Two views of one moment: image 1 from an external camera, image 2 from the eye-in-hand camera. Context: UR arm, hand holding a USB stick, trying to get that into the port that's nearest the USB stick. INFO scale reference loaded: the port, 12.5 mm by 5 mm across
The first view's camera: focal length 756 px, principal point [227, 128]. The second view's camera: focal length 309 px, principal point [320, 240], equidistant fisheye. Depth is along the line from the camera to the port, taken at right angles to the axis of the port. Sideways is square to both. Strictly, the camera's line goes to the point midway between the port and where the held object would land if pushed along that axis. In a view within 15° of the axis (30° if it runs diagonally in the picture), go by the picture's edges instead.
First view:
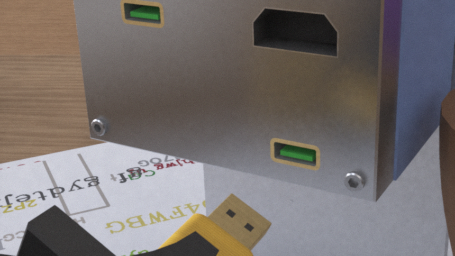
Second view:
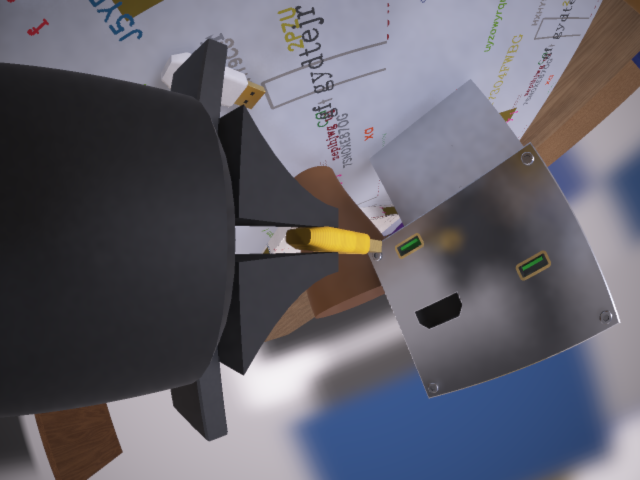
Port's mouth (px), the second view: [409, 246]
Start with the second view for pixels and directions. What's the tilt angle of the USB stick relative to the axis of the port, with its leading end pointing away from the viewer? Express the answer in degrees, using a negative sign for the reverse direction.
-1
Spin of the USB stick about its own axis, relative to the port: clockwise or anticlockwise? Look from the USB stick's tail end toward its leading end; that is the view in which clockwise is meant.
Clockwise
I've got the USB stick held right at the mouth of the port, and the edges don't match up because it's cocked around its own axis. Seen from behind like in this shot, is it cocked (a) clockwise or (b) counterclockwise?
a
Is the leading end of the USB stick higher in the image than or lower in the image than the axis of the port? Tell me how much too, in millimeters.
Higher, 0.4 mm
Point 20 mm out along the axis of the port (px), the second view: [388, 246]
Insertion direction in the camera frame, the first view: [0.50, -0.36, 0.78]
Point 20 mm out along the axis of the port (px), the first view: [260, 185]
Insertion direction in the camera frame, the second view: [0.66, 0.00, 0.75]
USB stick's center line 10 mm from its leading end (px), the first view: [226, 236]
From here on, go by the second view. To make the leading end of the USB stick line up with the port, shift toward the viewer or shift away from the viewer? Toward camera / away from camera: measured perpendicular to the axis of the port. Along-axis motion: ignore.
Toward
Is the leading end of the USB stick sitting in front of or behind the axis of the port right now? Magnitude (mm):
Behind, 3.1 mm
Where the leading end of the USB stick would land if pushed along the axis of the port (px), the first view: [303, 161]
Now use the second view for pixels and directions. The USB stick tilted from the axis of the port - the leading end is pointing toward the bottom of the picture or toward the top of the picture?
Down
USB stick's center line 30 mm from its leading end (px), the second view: [316, 239]
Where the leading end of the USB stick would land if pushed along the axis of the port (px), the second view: [403, 245]
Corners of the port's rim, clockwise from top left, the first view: [274, 141], [316, 149], [316, 166], [274, 157]
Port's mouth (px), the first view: [294, 154]
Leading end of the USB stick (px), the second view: [369, 246]
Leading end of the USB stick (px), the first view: [248, 213]
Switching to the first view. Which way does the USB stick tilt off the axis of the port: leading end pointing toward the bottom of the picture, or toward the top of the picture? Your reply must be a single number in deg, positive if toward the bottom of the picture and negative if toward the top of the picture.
-2
